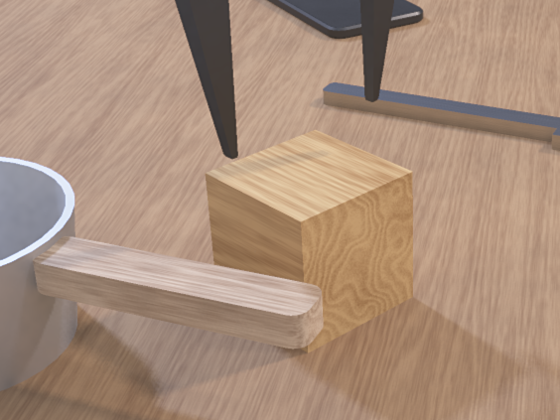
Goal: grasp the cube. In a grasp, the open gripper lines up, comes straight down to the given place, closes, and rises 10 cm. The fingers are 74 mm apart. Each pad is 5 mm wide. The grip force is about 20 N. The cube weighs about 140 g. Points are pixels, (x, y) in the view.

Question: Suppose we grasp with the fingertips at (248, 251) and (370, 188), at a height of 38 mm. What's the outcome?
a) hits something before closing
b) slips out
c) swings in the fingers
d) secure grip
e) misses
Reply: d
